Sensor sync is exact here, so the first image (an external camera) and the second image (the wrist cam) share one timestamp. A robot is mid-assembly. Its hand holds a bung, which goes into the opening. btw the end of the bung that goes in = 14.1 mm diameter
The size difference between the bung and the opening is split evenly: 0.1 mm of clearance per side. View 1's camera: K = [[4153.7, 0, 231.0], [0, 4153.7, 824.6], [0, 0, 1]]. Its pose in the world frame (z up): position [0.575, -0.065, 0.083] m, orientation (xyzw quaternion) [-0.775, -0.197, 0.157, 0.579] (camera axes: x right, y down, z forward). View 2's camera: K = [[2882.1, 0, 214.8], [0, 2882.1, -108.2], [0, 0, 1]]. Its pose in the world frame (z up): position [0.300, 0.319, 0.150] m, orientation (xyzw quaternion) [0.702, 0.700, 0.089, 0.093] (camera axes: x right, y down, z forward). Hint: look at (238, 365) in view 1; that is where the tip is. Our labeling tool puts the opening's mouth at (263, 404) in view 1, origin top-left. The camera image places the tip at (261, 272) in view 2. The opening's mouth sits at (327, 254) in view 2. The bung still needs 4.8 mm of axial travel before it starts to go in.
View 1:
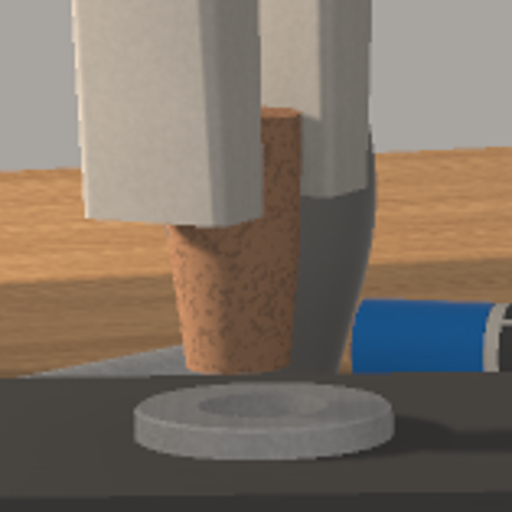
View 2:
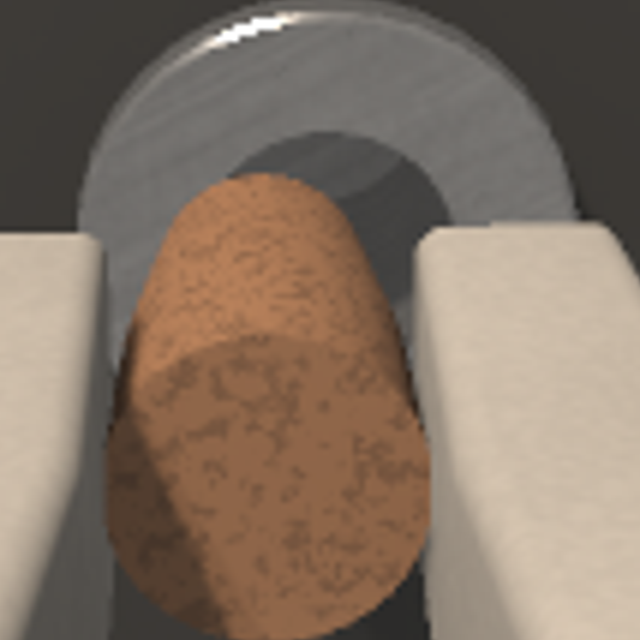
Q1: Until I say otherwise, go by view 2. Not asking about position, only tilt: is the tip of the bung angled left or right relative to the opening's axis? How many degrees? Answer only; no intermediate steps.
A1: 0°
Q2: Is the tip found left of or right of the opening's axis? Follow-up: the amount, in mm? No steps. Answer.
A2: Left, 3.7 mm
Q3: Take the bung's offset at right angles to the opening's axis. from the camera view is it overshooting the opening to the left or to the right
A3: to the left
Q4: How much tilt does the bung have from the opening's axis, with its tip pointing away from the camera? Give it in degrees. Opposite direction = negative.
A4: +1
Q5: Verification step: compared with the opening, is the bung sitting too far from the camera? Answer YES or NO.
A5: NO
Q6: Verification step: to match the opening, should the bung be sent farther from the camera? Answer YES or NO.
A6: YES
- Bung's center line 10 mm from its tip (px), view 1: (235, 272)
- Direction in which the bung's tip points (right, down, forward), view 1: [0.03, 0.96, 0.27]
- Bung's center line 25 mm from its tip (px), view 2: (266, 473)
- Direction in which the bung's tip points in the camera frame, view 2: [0.01, -0.24, 0.97]
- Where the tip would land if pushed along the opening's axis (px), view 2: (260, 238)
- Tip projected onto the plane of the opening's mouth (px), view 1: (238, 410)
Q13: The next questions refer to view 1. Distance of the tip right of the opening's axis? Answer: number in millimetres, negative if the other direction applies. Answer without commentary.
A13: -2.6
